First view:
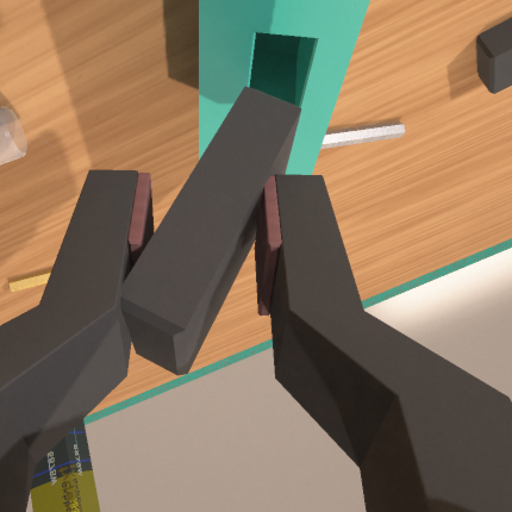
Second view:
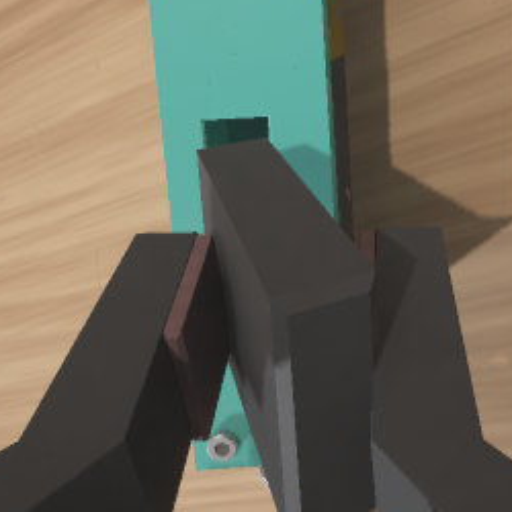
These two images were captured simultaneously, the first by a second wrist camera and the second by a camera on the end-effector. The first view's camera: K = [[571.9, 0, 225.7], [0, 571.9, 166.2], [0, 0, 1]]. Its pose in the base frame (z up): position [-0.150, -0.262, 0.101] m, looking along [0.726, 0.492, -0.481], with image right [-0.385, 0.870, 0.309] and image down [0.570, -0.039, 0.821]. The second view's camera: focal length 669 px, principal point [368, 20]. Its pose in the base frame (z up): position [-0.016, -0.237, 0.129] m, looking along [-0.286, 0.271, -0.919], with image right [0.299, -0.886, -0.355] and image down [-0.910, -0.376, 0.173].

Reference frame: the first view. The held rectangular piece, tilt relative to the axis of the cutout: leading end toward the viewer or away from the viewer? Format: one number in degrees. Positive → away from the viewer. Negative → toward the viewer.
3
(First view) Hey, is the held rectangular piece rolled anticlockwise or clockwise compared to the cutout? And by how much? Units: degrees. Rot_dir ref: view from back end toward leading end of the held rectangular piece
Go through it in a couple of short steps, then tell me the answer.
Across its leading end, its midline runs from [248, 128] to [287, 145]
Matched to the cutout, that would run from [248, 128] to [287, 145]
So it's rolled about 0°
So: 0 degrees
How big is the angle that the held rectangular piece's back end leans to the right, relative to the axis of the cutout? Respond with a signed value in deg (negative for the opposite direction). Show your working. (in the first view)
Leading end at [267, 137]
30 mm back along its center line: [192, 273]
If it were straight, that would be at [257, 292]
The difference has a component of 66.5 px to the left
At about 6.26 px/mm, that's 66.5 / 6.26 = 10.6 mm
Its back end leans asin(10.6 / 30) = 21° that way, so its leading end points to the right
So: -21
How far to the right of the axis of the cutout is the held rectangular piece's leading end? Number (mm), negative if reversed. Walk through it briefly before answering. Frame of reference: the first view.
Leading end at [267, 137], cutout at [277, 84]
Gap along the axis ≈ 12.2 mm
Pushed straight in, it lands at [270, 86]
Its miss has a component of 6.3 px to the left
Scale that way ≈ 5.1 px/mm
Offset = 6.3 / 5.1 = 1.2 mm
So: -1.2
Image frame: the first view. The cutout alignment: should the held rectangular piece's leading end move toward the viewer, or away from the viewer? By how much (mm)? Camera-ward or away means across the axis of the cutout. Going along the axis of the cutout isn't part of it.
0.6 mm toward
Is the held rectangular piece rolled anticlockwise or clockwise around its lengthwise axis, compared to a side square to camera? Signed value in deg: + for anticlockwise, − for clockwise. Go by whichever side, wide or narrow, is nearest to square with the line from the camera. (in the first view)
11
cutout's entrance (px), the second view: [241, 193]
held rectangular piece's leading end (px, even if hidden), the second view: [237, 221]
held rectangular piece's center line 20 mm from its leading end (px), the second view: [271, 290]
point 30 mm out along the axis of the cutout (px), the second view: [206, 293]
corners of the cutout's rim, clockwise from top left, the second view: [203, 120], [267, 117], [278, 262], [216, 266]
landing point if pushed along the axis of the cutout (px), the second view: [248, 188]
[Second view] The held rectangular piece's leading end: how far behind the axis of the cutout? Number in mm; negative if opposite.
-1.1
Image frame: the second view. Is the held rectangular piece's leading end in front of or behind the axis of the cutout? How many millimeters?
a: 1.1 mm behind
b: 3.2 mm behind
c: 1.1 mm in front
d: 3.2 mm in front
c
